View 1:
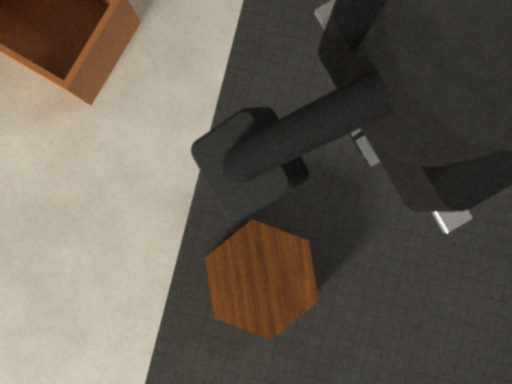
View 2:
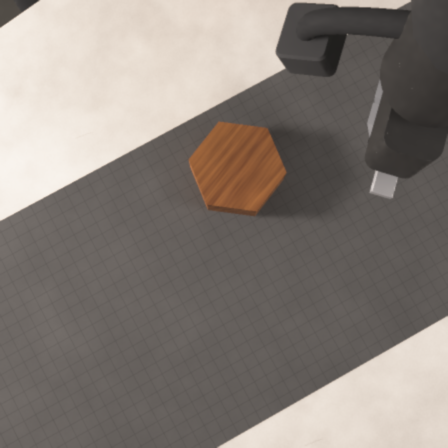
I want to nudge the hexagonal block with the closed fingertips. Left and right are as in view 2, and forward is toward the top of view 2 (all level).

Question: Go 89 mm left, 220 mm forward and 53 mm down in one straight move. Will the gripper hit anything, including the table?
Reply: Yes.
